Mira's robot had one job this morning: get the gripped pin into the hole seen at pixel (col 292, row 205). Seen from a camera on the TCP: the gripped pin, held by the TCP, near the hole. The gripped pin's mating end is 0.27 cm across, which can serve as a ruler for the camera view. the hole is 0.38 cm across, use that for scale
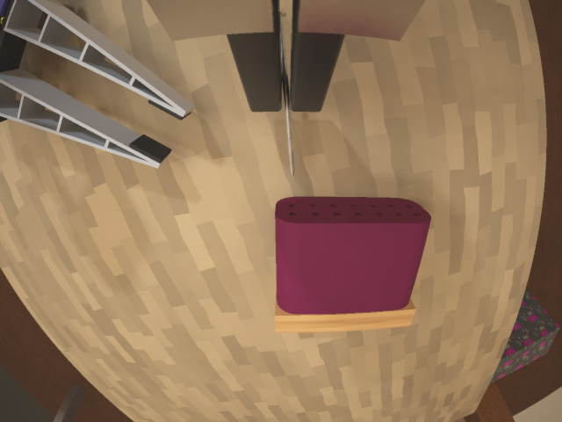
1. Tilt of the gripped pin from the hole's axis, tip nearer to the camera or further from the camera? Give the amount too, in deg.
0°
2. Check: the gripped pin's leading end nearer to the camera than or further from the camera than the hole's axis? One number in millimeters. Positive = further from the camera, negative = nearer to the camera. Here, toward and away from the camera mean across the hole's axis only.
-7.9
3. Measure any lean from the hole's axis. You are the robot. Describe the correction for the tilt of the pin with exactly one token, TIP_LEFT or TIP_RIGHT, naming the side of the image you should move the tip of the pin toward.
TIP_LEFT
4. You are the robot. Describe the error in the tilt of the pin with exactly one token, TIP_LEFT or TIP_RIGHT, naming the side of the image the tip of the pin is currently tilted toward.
TIP_RIGHT
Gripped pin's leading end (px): [292, 177]
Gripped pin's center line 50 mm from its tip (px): [284, 67]
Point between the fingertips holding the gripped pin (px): [285, 96]
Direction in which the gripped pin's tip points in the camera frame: [0.08, 0.90, 0.42]
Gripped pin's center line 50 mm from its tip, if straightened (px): [293, 67]
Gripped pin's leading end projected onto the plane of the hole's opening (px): [292, 211]
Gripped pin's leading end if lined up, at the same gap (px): [292, 173]
